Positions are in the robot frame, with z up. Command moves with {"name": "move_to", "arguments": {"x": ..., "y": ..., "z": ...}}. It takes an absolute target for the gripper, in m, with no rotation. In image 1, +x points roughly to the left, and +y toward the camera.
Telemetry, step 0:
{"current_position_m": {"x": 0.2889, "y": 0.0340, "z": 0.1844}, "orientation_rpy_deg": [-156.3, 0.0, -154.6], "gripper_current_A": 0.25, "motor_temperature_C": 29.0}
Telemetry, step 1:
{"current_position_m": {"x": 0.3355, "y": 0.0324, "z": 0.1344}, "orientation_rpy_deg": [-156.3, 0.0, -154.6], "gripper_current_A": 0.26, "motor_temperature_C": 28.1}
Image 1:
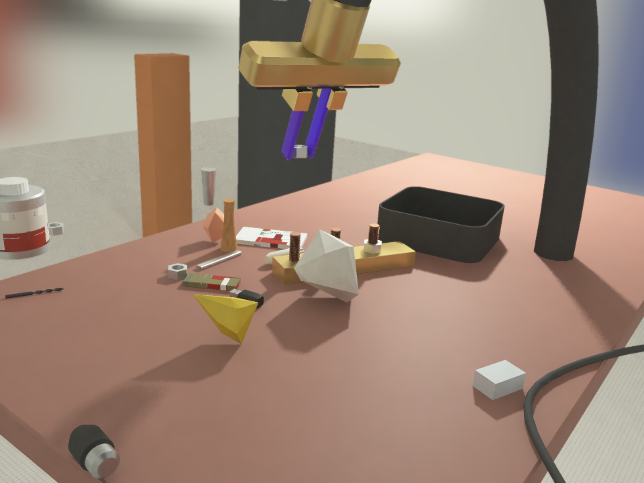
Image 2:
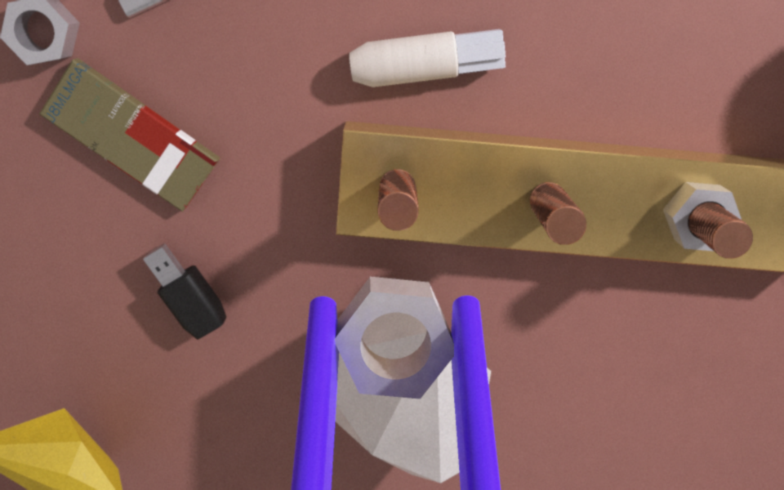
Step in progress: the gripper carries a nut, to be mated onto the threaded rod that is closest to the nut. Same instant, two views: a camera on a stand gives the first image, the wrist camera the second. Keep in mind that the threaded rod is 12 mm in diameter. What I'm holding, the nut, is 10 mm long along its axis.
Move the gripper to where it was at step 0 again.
{"name": "move_to", "arguments": {"x": 0.2889, "y": 0.0340, "z": 0.1844}}
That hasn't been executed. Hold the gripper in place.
{"name": "move_to", "arguments": {"x": 0.3355, "y": 0.0324, "z": 0.1344}}
